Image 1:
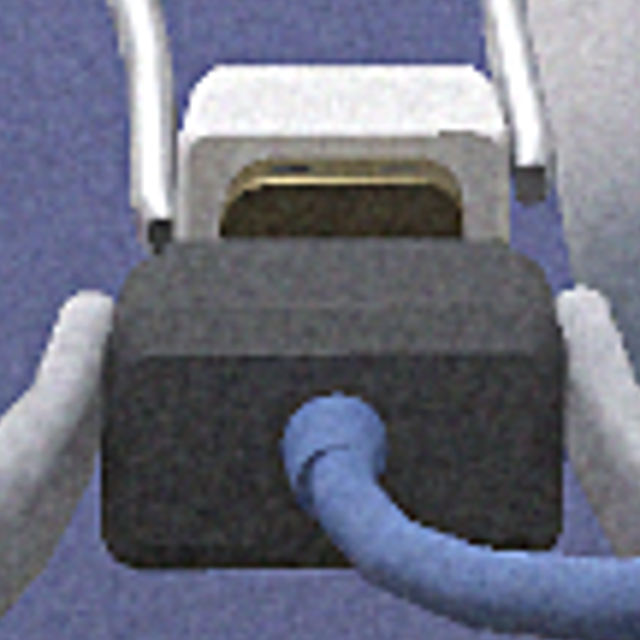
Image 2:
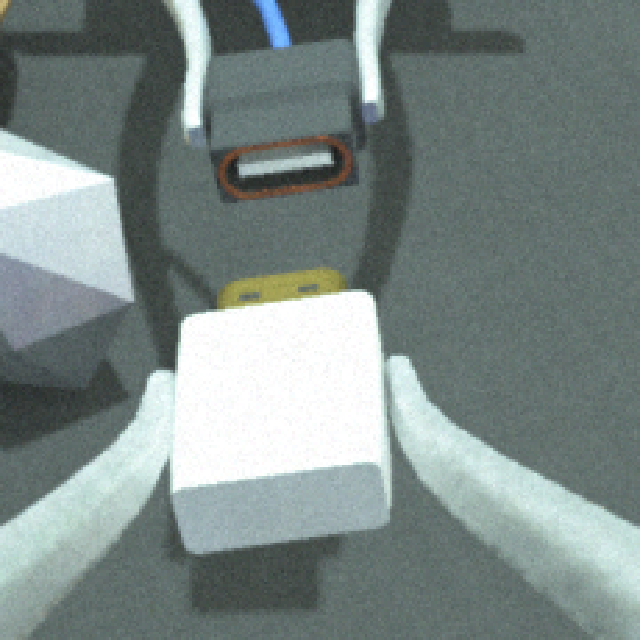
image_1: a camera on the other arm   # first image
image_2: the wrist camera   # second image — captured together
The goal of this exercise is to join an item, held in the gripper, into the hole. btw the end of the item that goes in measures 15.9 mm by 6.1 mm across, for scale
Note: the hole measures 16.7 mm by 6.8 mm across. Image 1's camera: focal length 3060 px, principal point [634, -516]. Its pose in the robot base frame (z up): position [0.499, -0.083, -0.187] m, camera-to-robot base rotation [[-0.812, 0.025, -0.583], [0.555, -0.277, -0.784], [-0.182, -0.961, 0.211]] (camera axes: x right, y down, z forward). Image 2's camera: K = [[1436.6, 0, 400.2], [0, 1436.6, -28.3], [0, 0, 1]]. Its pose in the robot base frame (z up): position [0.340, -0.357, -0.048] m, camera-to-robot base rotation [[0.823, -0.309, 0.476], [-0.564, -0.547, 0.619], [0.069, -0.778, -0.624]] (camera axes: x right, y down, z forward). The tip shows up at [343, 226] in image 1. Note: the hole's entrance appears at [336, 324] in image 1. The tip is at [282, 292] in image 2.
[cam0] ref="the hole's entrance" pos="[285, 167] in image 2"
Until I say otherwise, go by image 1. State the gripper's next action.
It's lined up and straight, so slide it straight in.
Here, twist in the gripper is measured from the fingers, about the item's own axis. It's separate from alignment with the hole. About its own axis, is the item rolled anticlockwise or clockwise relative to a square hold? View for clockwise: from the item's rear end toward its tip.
Anticlockwise
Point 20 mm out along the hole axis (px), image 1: [337, 245]
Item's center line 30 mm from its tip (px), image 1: [344, 139]
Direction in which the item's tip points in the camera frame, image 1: [0.09, -0.02, -1.00]
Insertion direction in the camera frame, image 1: [0.09, -0.02, -1.00]
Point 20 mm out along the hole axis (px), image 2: [285, 260]
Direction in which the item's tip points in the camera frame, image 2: [-0.07, -0.46, 0.89]
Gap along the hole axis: 26 mm
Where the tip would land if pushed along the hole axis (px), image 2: [282, 168]
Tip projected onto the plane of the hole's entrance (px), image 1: [342, 326]
